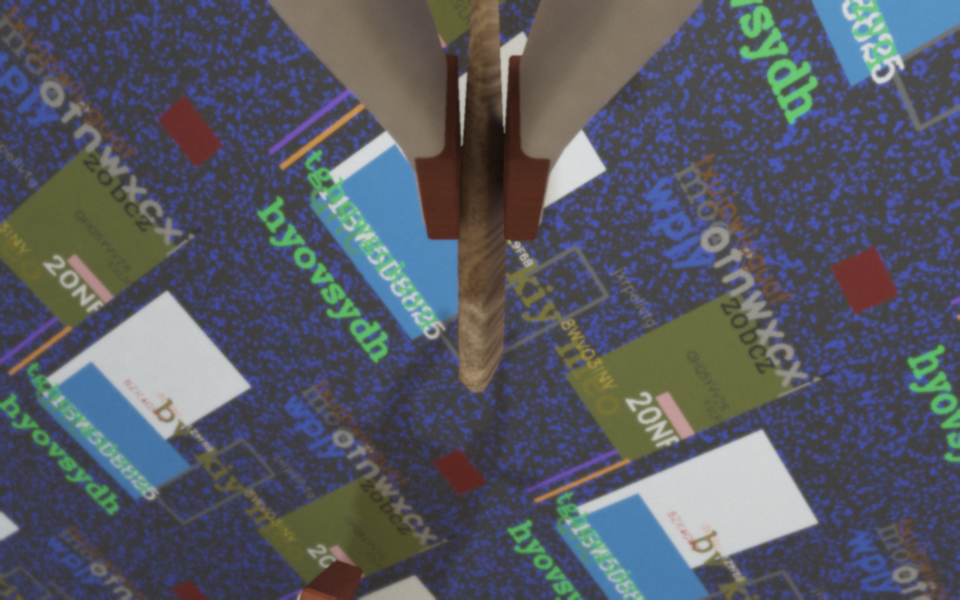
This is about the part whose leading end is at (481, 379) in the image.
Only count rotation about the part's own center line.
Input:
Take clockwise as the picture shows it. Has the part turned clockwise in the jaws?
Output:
Yes

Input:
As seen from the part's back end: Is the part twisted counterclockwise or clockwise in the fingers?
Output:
Clockwise

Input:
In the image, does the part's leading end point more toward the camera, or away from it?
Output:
Away

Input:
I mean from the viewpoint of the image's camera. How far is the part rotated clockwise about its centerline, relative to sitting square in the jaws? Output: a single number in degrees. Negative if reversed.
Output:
19
